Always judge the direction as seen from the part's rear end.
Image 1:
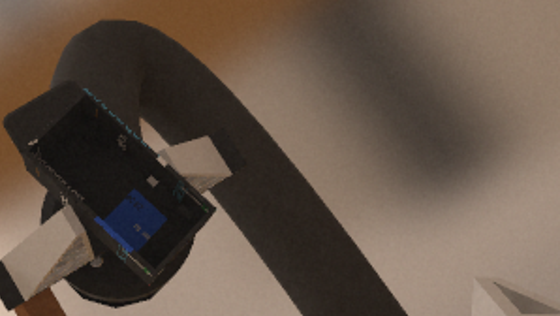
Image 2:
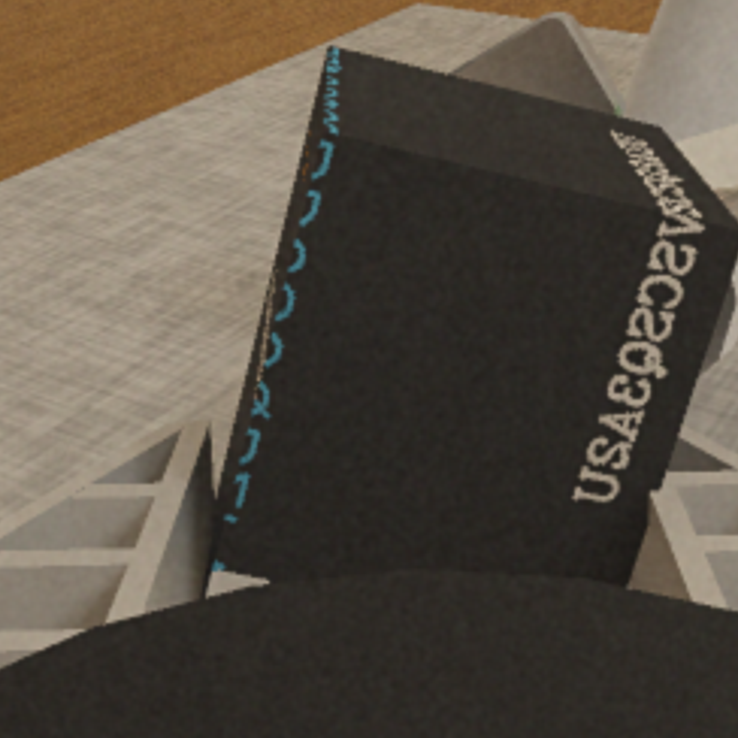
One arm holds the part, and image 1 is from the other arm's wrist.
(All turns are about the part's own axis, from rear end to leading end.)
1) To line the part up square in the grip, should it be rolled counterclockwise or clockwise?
Counterclockwise
